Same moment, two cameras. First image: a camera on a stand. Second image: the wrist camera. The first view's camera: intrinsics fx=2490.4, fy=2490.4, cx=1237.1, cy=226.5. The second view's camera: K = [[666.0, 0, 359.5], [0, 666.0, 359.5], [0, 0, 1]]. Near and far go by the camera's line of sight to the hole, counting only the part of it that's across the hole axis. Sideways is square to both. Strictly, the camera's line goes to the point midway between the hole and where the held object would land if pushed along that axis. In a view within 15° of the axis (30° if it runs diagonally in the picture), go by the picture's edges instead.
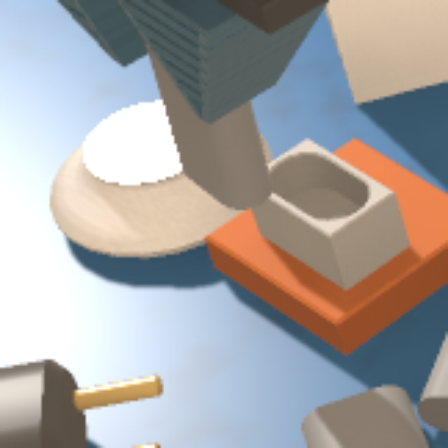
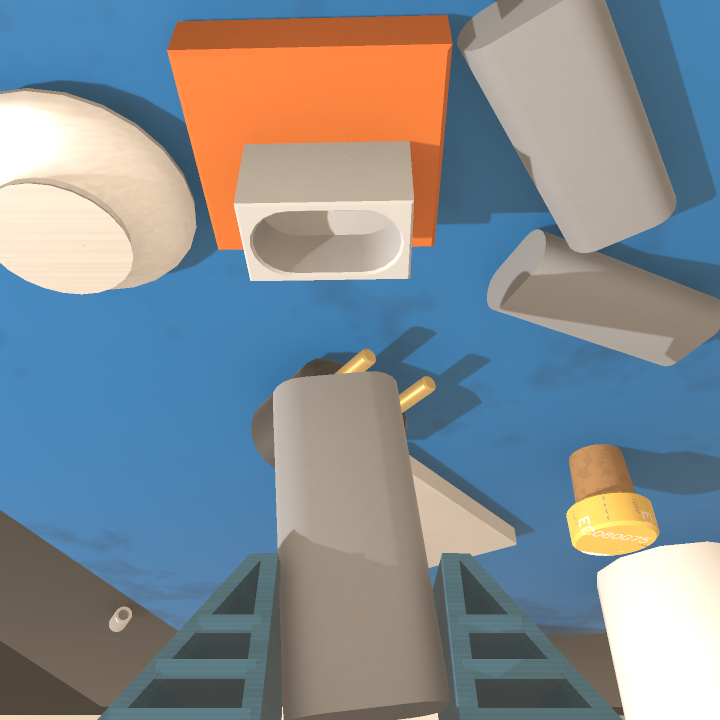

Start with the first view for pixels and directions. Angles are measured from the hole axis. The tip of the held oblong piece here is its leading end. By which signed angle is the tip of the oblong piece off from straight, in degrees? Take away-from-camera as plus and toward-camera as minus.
+6°

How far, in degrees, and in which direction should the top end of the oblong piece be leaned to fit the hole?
2° to the left

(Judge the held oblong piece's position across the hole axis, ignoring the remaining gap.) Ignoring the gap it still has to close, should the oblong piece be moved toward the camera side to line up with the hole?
No

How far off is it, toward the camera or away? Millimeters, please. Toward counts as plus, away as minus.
+9.4 mm

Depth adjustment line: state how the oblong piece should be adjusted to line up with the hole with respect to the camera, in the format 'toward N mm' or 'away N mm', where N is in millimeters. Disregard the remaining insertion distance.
away 9.4 mm

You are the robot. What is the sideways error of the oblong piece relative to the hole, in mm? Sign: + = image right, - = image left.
-16.4 mm

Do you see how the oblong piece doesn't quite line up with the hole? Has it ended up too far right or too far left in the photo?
It's ended up too far left.

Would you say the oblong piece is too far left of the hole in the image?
Yes
